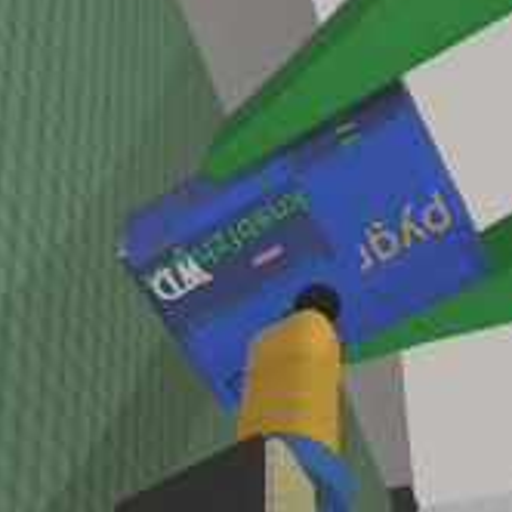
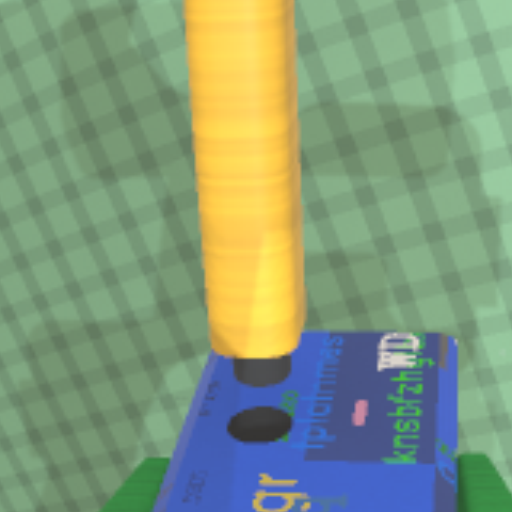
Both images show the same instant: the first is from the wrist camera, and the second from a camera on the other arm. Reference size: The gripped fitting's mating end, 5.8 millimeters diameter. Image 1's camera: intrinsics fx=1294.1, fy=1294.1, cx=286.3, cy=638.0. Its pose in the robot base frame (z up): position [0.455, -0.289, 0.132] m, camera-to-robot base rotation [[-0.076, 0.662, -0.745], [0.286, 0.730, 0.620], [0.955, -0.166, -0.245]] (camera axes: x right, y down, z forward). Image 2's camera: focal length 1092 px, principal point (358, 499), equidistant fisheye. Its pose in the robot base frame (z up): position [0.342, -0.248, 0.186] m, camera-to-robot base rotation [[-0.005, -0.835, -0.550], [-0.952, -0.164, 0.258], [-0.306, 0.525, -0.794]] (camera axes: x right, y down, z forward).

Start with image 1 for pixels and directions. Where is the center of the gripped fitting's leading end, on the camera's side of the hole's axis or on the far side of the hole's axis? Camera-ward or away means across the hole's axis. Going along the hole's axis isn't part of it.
Far side

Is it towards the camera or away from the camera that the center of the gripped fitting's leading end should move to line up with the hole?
Towards

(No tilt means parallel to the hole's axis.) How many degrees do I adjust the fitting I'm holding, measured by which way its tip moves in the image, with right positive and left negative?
-3°
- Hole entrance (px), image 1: (317, 305)
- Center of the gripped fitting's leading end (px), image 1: (295, 329)
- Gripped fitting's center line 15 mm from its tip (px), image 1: (290, 384)
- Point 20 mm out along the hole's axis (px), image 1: (322, 375)
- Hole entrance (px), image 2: (260, 424)
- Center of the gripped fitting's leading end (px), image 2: (262, 373)
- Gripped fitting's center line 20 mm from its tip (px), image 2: (250, 183)
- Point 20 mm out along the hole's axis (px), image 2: (241, 241)
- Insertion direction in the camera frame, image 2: [0.03, 0.78, 0.62]
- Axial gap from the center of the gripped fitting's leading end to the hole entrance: 3.7 mm
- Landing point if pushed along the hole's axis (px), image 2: (265, 404)
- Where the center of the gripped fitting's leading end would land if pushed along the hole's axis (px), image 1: (294, 317)
